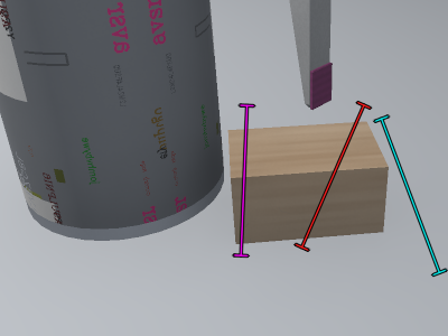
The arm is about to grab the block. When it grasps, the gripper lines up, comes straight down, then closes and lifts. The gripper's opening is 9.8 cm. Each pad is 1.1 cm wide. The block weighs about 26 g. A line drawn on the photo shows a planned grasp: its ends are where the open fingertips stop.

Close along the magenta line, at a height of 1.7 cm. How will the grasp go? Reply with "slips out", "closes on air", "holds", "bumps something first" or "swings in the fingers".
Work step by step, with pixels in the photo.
Open fingertips: [247, 105] and [241, 255]
Way in: clear.
The fingers overlap it by 0.9 cm from their tips.
Width at the pads: 3.2 cm
Once gripped, the pads press on it head-on.
Weight: about 26 g
Center of mass: [304, 180], 2.2 cm horizontally from the middle of where it's gripped
The pads can hold that.
Answer: holds
